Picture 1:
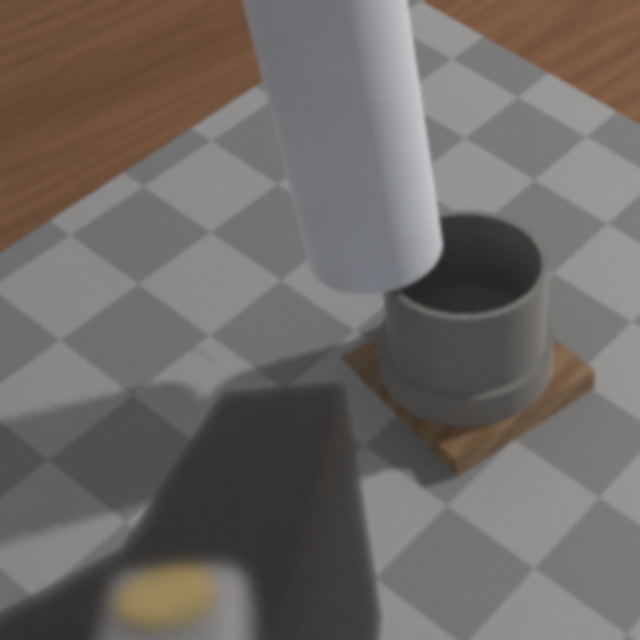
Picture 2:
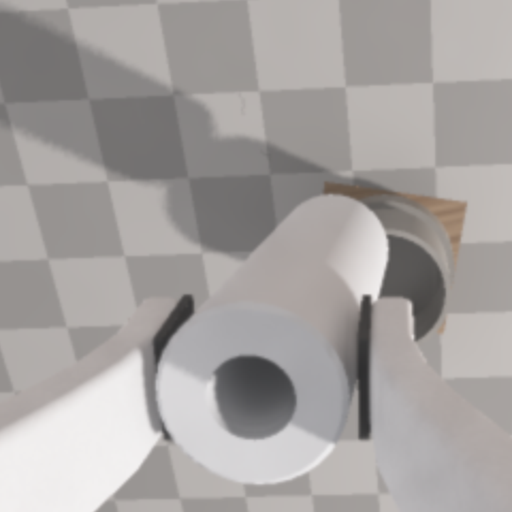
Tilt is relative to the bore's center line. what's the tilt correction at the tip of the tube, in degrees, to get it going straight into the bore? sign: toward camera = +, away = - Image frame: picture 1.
-2°

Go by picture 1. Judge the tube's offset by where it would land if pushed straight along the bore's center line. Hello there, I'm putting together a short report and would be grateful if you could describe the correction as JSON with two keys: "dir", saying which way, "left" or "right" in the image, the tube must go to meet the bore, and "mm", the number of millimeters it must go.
{"dir": "right", "mm": 18.6}

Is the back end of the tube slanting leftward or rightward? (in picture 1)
It slants leftward.

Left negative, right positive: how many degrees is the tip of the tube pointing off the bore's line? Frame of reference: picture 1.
5°
